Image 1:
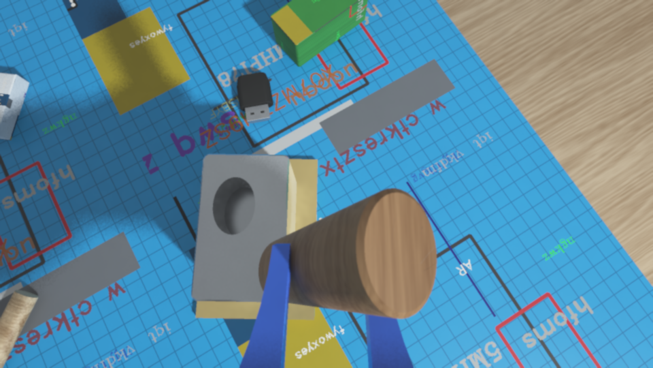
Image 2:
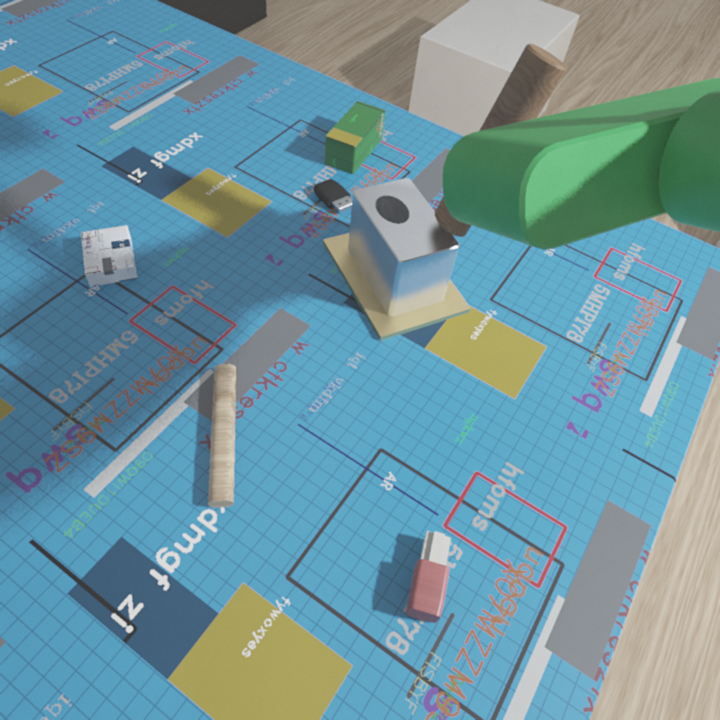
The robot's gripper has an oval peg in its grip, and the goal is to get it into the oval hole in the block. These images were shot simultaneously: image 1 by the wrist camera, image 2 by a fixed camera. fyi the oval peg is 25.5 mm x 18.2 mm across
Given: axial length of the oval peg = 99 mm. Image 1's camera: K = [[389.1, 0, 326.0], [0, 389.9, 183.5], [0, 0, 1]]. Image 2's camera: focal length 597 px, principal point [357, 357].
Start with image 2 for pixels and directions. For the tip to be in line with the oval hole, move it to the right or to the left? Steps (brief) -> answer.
Tip at [449, 224], oval hole at [392, 209]
Gap along the axis ≈ 5.0 mm
Pushed straight in, it lands at [447, 231]
Its miss has a component of 58.5 px to the right
Scale that way ≈ 1.68 px/mm
Offset = 58.5 / 1.68 = 34.8 mm
Answer: left
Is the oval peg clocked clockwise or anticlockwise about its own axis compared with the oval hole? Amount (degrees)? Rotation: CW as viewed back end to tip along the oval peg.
anticlockwise, 1°
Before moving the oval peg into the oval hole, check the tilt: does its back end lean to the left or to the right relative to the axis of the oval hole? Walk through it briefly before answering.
Tip at [449, 224]
50 mm back along its center line: [493, 147]
If it were straight, that would be at [469, 150]
The difference has a component of 25.1 px to the right
At about 1.92 px/mm, that's 25.1 / 1.92 = 13.1 mm
Its back end leans asin(13.1 / 50) = 15° that way, so its tip points to the left
Answer: right
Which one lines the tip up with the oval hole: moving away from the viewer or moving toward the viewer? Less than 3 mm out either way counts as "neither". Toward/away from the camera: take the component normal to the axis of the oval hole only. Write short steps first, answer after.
Image 2: tip at [449, 224], oval hole at [392, 209]
Image 1: tip at [279, 270], oval hole at [233, 205]
Let g be the gap along the axis, d the offset away from image 2's camera, and s the offset to the right in image 2
s ≈ 34.8 mm
In image 2 it looks -3.7 mm out along the axis: 0.77 g + 0.63 d - 0.04 s = -3.7
In image 1 it looks 10.2 mm across the axis (down is positive): -1.0 d + 0.01 s = 10.2
Solving: g = 5.1 mm, d = -9.9 mm
Answer: away
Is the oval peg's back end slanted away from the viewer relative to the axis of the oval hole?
yes
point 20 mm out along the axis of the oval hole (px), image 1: [222, 196]
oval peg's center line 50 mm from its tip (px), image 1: [317, 263]
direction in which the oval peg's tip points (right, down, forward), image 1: [-0.35, 0.24, 0.91]
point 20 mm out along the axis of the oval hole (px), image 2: [396, 181]
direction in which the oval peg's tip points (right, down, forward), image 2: [-0.38, 0.68, 0.63]
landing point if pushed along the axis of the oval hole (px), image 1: [280, 270]
